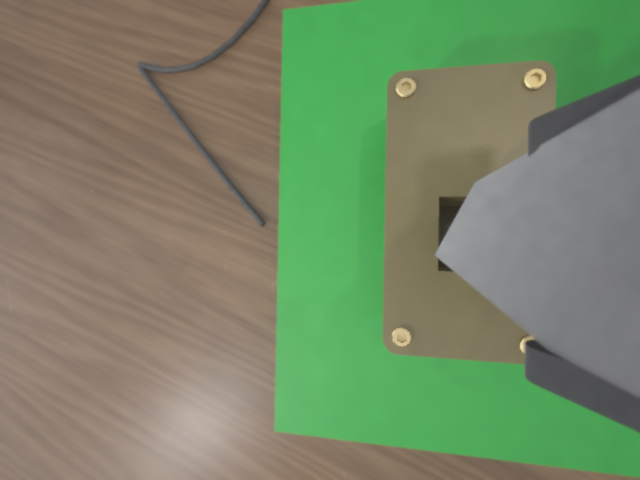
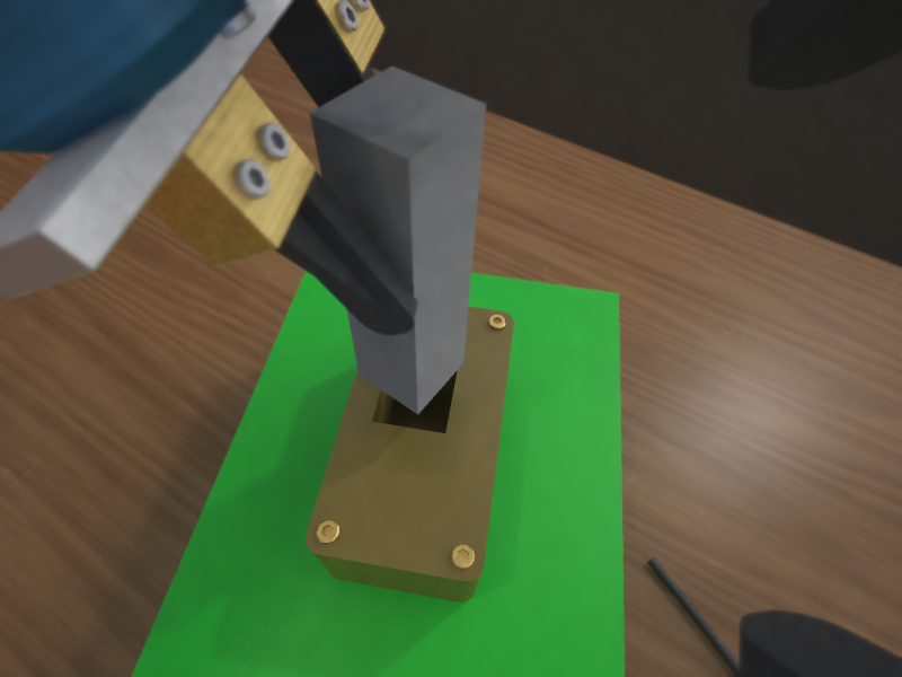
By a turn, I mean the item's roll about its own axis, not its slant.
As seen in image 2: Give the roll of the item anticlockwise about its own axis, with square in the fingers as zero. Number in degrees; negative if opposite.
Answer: -27
